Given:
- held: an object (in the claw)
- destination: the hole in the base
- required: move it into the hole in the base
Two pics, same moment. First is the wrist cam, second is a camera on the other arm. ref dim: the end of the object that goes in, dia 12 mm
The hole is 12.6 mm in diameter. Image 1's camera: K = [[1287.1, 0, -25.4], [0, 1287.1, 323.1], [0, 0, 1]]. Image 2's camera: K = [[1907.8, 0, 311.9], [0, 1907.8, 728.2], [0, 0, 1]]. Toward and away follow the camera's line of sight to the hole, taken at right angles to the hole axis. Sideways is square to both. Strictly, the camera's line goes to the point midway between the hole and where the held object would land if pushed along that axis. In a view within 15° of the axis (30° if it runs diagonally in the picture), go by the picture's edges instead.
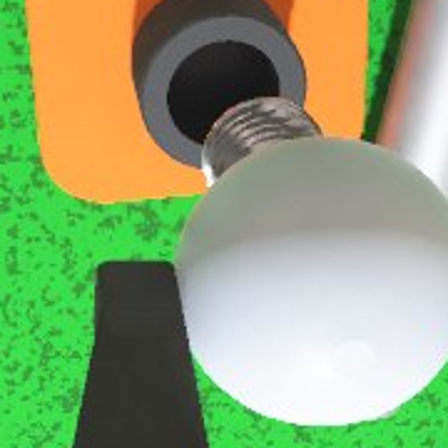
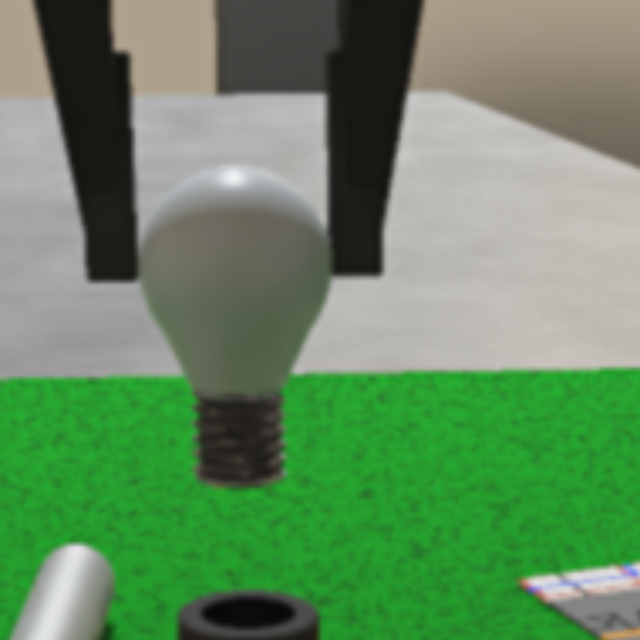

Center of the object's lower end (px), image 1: [261, 150]
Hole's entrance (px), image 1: [223, 95]
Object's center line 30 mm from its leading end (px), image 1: [328, 304]
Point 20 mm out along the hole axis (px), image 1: [253, 164]
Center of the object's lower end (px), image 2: [240, 478]
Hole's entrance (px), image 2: [248, 612]
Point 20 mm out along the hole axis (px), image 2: [246, 464]
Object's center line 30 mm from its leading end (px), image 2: [234, 236]
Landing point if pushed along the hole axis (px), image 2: [241, 615]
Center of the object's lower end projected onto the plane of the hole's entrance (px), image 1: [232, 87]

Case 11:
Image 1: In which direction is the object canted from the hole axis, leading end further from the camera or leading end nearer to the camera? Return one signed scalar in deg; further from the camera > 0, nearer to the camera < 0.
-2

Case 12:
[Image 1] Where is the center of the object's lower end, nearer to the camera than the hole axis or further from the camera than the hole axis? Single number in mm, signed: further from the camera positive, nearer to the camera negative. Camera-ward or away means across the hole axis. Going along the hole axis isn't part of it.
-0.4

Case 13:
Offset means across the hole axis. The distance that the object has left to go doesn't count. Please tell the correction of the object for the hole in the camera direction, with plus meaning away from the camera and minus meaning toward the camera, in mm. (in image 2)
+0.9 mm

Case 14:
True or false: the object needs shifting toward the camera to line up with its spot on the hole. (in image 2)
False

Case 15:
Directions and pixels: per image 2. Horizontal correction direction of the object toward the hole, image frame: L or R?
R

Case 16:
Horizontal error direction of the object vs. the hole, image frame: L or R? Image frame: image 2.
L
